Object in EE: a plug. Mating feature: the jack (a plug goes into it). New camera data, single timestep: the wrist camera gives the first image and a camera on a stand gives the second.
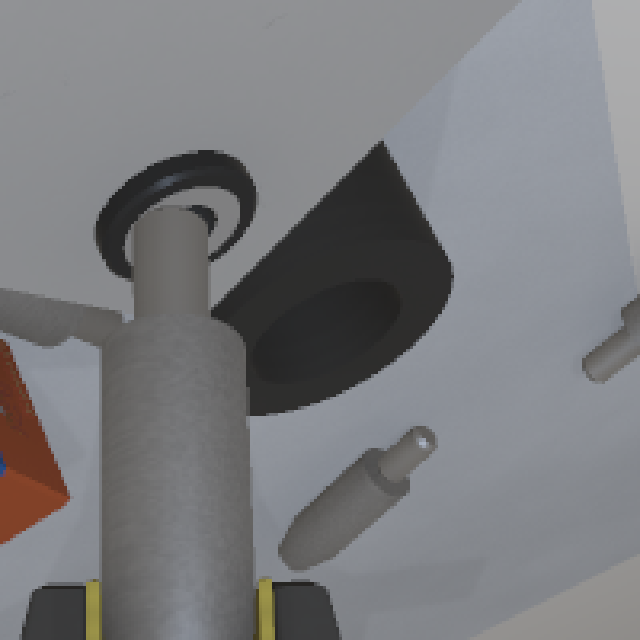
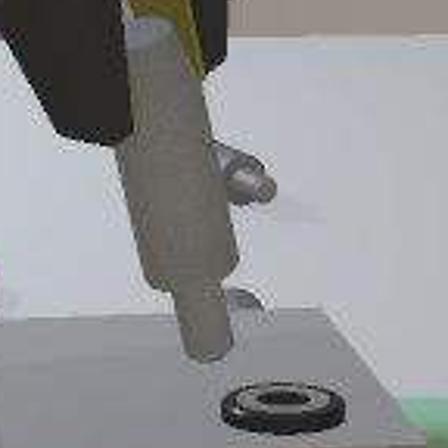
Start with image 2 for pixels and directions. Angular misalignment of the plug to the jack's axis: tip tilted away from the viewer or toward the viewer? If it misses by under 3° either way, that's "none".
away
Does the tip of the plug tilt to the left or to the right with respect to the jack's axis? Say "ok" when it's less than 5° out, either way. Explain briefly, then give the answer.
Tip at (211, 352)
30 mm back along its center line: (155, 108)
If it were straight, that would be at (214, 74)
The difference has a component of 56.9 px to the left
At about 9.72 px/mm, that's 56.9 / 9.72 = 5.9 mm
Its rear end leans asin(5.9 / 30) = 11° that way, so its tip points to the right
Answer: right
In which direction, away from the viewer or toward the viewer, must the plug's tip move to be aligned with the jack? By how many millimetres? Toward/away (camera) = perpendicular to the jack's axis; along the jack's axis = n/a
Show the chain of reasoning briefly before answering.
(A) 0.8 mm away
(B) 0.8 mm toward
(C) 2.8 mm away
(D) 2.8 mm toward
Image 2: tip at (211, 352), jack at (283, 399)
Image 1: tip at (170, 221), jack at (182, 230)
Let g be the gap along the axis, d the offset away from image 2's camera, and s the offset to the right in image 2
s ≈ -7.8 mm
In image 2 it looks 4.9 mm out along the axis: 0.96 g + 0.28 d = 4.9
In image 1 it looks -0.5 mm across the axis (right is positive): 0.92 d + 0.39 s = -0.5
Solving: g = 4.3 mm, d = 2.8 mm
Answer: D
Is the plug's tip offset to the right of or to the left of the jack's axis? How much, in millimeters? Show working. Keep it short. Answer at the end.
Tip at (211, 352), jack at (283, 399)
Gap along the axis ≈ 4.3 mm
Pushed straight in, it lands at (210, 391)
Its miss has a component of 72.8 px to the left
Scale that way ≈ 9.29 px/mm
Offset = 72.8 / 9.29 = 7.8 mm
Answer: left, 7.8 mm
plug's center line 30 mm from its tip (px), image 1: (177, 602)
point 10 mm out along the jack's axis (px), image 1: (229, 330)
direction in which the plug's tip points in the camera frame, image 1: [-0.02, -0.93, 0.36]
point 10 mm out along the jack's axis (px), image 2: (285, 308)
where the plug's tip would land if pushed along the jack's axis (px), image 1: (149, 177)
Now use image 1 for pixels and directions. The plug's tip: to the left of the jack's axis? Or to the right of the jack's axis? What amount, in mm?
left, 0.5 mm
